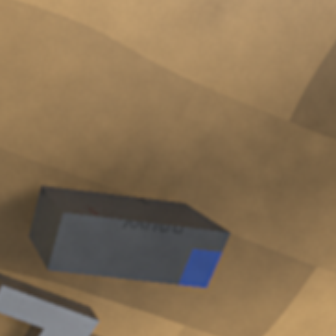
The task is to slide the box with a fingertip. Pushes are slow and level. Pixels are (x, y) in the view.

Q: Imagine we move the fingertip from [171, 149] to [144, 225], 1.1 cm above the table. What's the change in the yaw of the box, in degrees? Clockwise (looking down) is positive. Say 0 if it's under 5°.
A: 24
